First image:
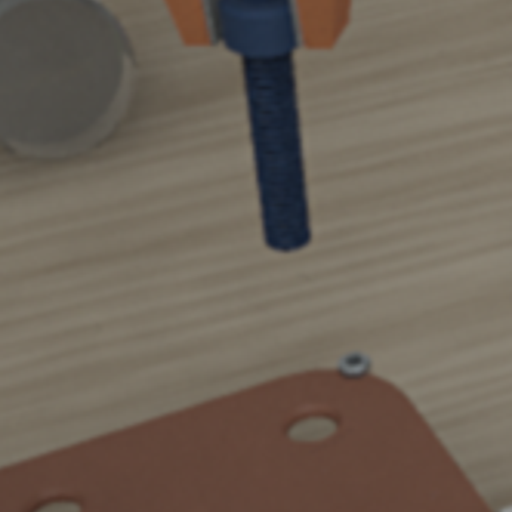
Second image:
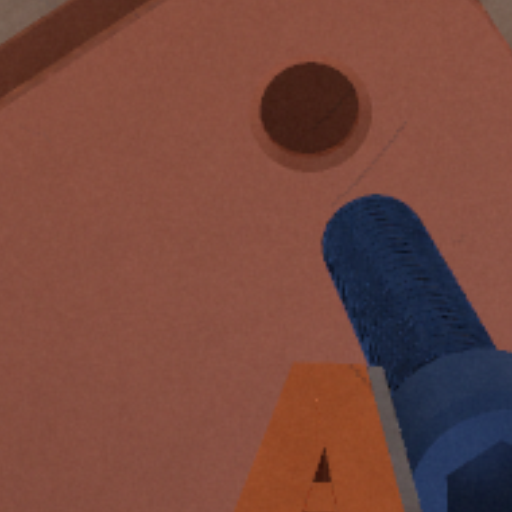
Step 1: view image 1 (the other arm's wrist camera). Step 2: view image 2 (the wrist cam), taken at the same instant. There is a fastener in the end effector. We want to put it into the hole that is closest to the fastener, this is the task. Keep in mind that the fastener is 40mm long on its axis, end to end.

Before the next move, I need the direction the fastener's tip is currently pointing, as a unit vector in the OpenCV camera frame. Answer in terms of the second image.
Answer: [-0.09, -0.24, 0.97]
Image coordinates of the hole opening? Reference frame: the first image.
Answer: [310, 422]
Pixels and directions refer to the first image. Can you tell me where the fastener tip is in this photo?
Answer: [287, 240]
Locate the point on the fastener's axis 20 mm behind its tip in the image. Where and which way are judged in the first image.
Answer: [274, 124]
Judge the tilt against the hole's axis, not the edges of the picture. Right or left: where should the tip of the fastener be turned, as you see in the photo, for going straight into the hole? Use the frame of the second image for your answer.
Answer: right
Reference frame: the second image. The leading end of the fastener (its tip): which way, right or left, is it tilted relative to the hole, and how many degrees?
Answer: Left, 4°
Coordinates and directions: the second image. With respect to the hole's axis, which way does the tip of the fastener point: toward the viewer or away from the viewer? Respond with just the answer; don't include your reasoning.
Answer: toward
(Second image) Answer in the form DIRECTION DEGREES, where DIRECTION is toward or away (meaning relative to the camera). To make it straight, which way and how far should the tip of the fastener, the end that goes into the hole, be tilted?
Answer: away 2
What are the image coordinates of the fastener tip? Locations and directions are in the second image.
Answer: [373, 242]
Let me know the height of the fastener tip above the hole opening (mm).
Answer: 36.0 mm
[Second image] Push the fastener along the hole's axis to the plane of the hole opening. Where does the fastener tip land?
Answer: [331, 103]
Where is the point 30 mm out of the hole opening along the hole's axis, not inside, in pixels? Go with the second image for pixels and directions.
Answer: [340, 226]
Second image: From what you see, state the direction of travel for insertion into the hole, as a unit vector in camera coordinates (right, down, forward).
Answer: [-0.02, -0.24, 0.97]
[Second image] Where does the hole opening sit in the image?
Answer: [310, 113]
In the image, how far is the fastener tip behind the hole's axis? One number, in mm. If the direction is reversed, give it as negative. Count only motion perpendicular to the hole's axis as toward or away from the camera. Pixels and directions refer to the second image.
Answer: -0.4
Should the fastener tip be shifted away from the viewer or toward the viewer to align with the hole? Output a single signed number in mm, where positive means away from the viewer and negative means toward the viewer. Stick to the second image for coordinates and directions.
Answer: 0.4
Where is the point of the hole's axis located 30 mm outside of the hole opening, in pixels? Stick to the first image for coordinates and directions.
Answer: [281, 275]
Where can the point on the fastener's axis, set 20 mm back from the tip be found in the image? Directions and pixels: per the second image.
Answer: [429, 353]
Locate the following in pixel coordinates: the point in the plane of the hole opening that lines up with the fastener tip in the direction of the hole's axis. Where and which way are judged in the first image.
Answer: [322, 419]
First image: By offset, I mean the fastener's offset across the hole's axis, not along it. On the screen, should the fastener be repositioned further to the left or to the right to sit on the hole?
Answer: It should be repositioned further to the left.
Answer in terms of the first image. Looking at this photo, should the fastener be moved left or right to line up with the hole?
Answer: It should be moved left.
